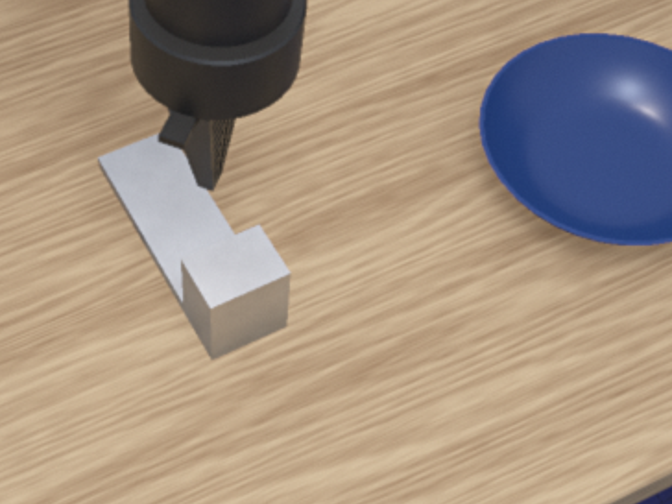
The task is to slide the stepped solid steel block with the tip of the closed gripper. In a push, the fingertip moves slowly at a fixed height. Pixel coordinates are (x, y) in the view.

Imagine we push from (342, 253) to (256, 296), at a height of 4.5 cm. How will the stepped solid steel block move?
It slides, and turns clockwise by about 20° (seen from above).

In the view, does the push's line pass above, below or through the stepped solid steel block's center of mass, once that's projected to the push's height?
Below it

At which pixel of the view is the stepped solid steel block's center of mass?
(212, 264)

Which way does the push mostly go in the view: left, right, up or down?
left
